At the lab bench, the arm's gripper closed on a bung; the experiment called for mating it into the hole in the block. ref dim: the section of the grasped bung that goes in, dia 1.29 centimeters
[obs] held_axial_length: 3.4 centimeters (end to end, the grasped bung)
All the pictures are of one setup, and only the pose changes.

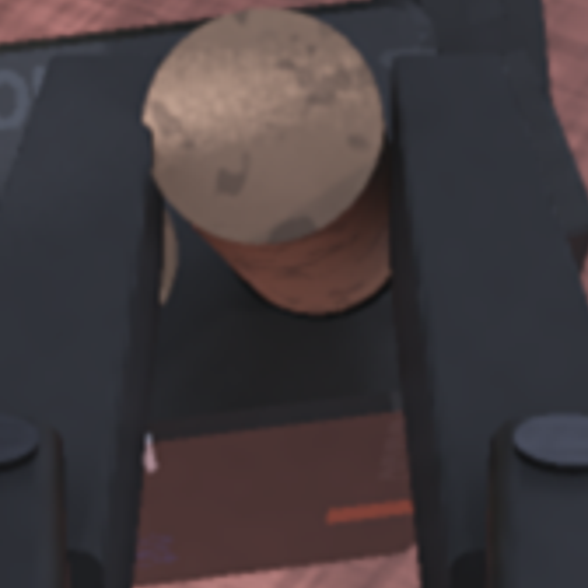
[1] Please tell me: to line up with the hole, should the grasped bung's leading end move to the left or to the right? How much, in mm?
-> 0 mm

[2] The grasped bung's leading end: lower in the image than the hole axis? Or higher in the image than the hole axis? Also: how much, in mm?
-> 2 mm lower
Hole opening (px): (318, 225)
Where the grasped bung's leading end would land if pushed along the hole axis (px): (315, 248)

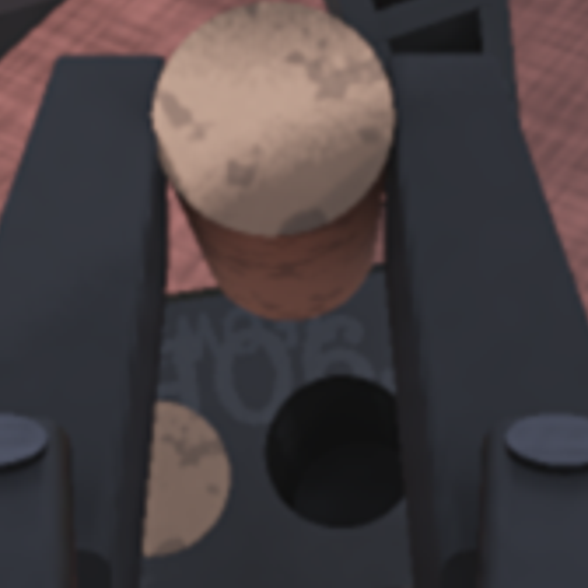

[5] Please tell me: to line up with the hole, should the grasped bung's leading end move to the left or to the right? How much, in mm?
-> 0 mm

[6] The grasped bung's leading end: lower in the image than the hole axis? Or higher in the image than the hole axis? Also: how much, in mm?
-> 4 mm higher
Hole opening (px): (342, 451)
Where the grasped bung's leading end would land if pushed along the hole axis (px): (342, 402)

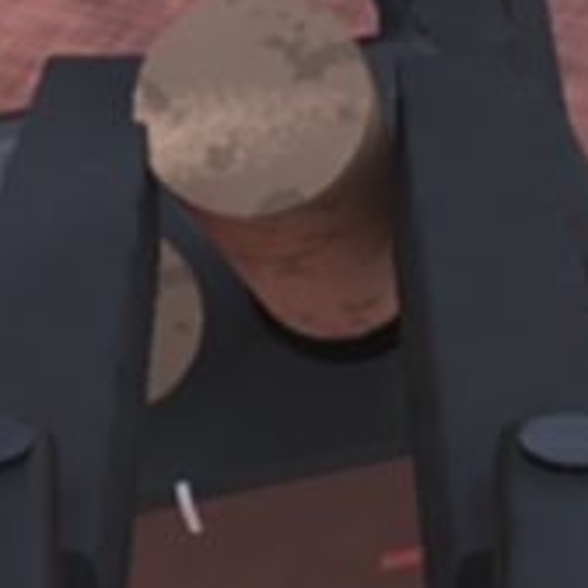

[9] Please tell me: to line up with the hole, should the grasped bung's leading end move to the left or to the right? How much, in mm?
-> 0 mm

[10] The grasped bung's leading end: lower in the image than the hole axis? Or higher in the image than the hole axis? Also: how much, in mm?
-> 0 mm
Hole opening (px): (342, 267)
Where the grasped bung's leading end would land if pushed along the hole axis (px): (337, 267)

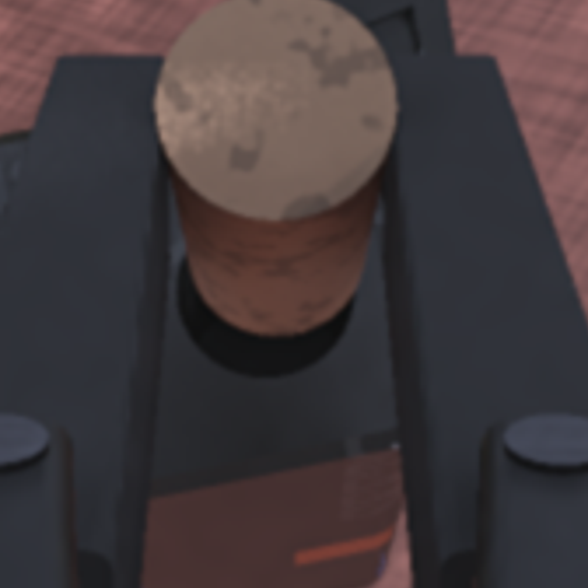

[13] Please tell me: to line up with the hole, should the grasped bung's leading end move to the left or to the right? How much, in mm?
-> 1 mm left

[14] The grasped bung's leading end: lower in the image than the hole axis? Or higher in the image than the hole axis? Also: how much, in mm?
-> 3 mm lower
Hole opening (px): (265, 290)
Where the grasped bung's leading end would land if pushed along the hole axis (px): (276, 323)

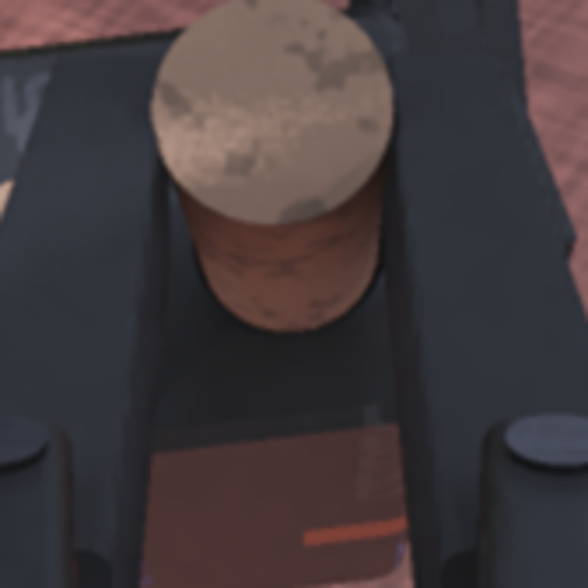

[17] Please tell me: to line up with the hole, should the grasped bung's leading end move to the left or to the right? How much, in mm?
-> 0 mm

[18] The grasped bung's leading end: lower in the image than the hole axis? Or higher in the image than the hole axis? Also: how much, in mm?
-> 2 mm lower
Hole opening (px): (289, 237)
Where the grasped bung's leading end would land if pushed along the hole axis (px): (289, 259)

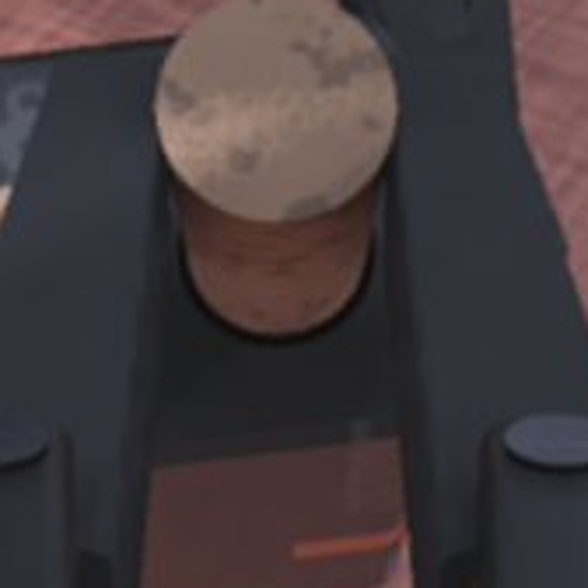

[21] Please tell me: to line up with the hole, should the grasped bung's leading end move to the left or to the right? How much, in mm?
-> 0 mm

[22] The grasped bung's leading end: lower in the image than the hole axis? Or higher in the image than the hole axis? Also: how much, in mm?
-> 0 mm
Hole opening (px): (276, 249)
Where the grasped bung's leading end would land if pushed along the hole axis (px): (276, 250)

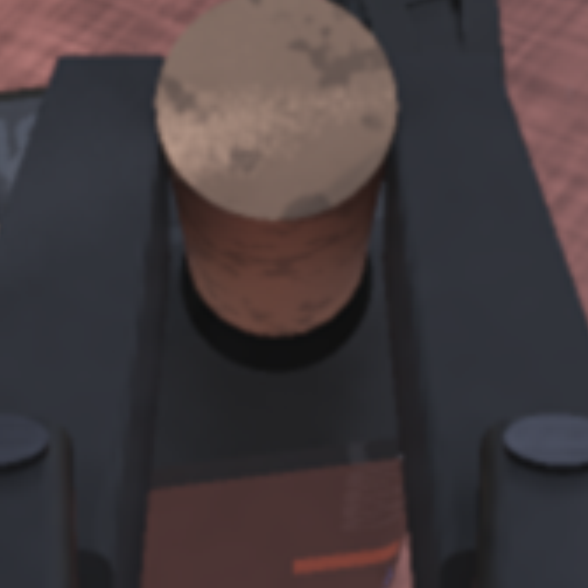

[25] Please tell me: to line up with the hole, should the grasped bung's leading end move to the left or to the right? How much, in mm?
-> 0 mm

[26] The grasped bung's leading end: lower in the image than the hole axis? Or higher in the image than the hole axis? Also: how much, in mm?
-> 0 mm
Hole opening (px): (276, 277)
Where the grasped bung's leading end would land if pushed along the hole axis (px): (276, 277)
